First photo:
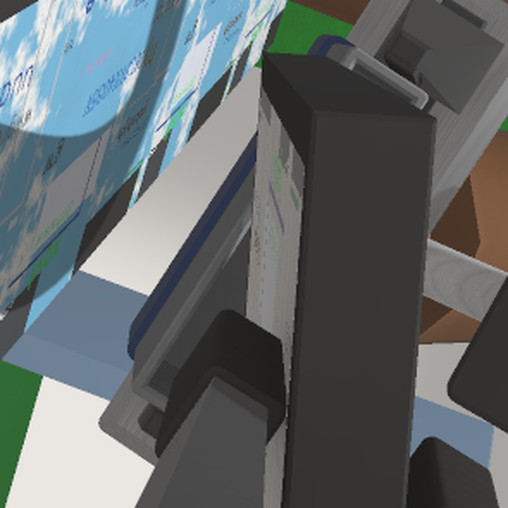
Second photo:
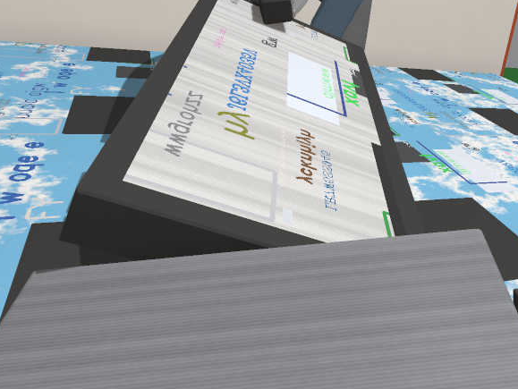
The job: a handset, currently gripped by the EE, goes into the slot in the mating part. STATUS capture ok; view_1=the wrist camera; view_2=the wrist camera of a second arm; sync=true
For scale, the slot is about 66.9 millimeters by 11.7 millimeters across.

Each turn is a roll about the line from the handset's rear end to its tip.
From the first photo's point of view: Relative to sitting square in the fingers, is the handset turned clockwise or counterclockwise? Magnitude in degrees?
29° counterclockwise
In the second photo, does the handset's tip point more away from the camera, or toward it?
toward
